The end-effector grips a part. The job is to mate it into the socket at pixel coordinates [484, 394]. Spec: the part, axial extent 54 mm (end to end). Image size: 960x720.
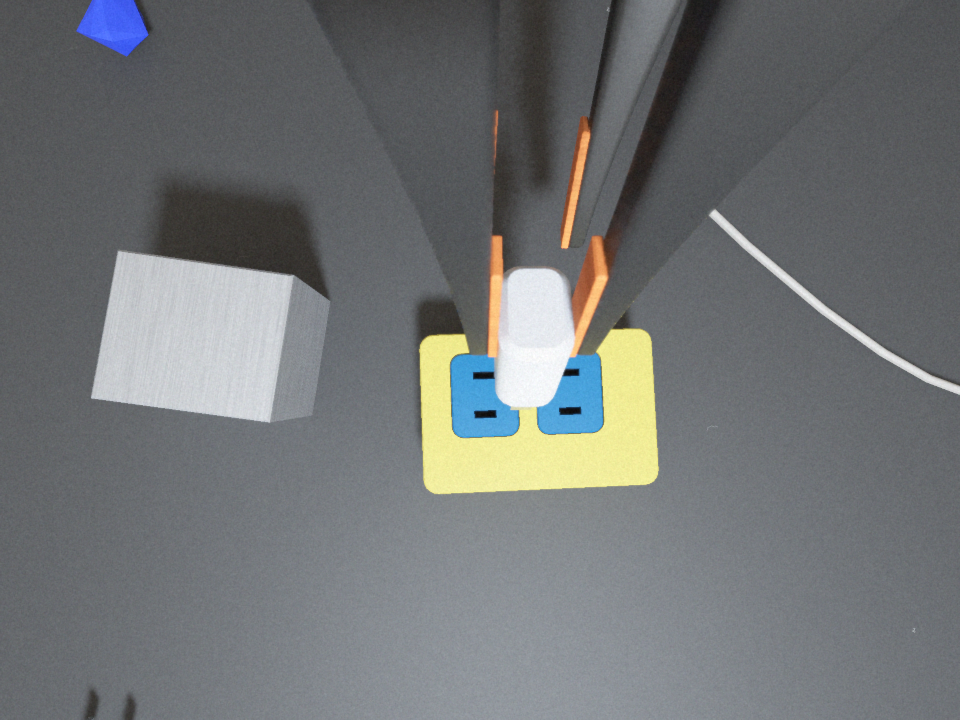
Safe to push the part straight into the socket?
Not yet. Swing the part's back end 2° right and 19° down in the image, pivoting on its tip. Roll it 3° counterclockwise, as seen from its back end. Move the part 1.1 cm left and 0.2 cm down in the image. Then guide it straight in.
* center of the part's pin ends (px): [520, 388]
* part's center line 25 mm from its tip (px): [526, 357]
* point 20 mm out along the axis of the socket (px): [488, 395]
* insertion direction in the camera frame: [-0.04, 0.06, 1.00]
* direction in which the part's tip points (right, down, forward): [0.00, 0.38, 0.92]
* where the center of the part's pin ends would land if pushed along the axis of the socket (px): [516, 388]
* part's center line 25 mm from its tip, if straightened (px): [530, 387]
